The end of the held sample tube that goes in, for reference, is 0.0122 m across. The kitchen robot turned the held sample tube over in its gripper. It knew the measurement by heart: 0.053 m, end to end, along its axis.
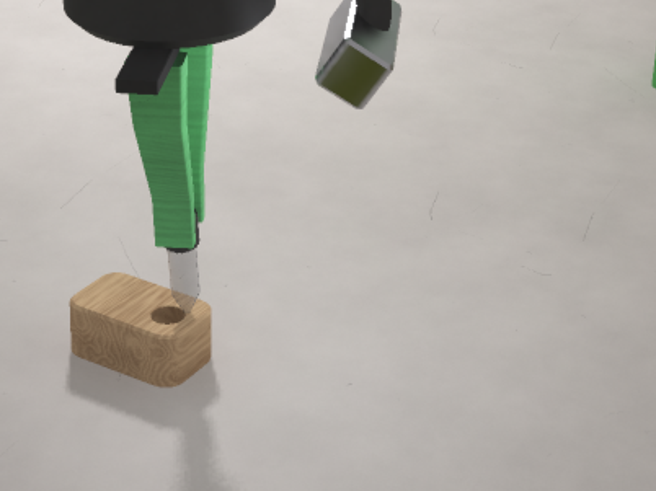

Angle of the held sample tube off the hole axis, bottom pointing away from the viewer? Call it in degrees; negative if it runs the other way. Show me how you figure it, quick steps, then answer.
If it were straight, the held sample tube would be seen about 58° from end-on
It's seen about 50° from end-on
Its top leans 58 - 50 = 8° toward the viewer, so its bottom points away from the viewer
Answer: 8
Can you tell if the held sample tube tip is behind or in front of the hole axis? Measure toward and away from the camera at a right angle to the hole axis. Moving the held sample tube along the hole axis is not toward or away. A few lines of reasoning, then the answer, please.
Bottom at (187, 311), hole at (167, 314)
Gap along the axis ≈ 0.4 mm
Pushed straight in, it lands at (187, 311)
Its miss has a component of 2.4 px away from the viewer
Scale that way ≈ 1.22 px/mm
Offset = 2.4 / 1.22 = 2.0 mm
Answer: Behind
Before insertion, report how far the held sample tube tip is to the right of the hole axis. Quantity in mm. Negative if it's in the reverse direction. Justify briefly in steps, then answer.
Bottom at (187, 311), hole at (167, 314)
Gap along the axis ≈ 0.4 mm
Pushed straight in, it lands at (187, 311)
Its miss has a component of 19.4 px to the right
Scale that way ≈ 2.34 px/mm
Offset = 19.4 / 2.34 = 8.3 mm
Answer: 8.3
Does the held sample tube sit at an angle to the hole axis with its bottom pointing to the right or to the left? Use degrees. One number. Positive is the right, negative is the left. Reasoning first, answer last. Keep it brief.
Bottom at (187, 311)
30 mm back along its center line: (182, 257)
If it were straight, that would be at (187, 251)
The difference has a component of 4.9 px to the left
At about 2.38 px/mm, that's 4.9 / 2.38 = 2.1 mm
Its top leans asin(2.1 / 30) = 4° that way, so its bottom points to the right
Answer: 4
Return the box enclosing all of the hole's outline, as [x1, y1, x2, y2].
[150, 305, 185, 323]
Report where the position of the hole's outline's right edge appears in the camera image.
(185, 314)
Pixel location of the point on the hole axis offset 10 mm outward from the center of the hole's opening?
(167, 294)
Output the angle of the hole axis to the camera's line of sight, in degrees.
58 degrees
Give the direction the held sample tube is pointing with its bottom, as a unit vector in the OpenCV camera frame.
[-0.03, 0.83, 0.55]
